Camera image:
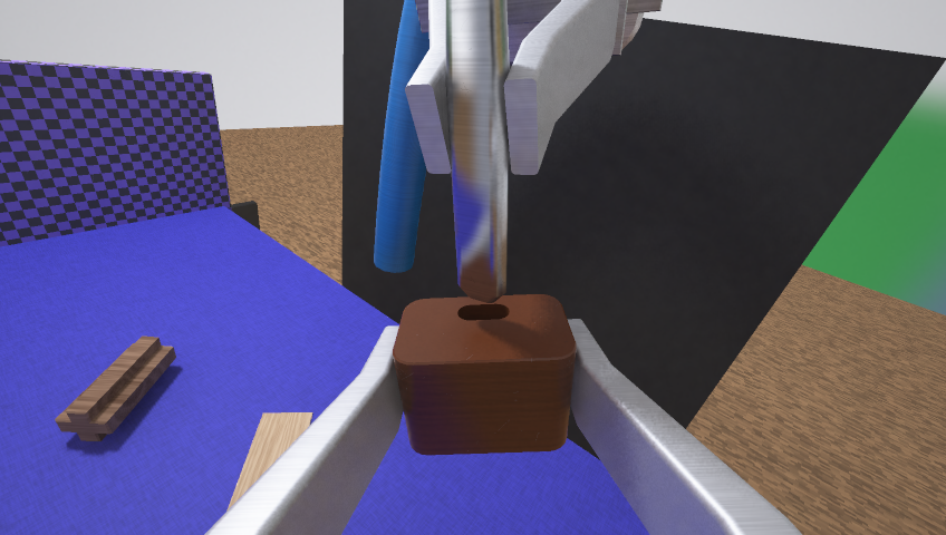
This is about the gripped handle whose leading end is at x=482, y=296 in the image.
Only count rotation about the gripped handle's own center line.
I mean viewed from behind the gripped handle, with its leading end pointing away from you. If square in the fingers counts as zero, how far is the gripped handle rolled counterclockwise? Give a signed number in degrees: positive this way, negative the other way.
-13.1

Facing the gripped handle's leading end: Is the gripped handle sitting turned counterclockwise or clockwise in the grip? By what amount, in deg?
13.1° counterclockwise

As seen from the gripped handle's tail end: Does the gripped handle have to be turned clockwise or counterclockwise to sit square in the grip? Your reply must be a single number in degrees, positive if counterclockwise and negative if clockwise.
+13.1
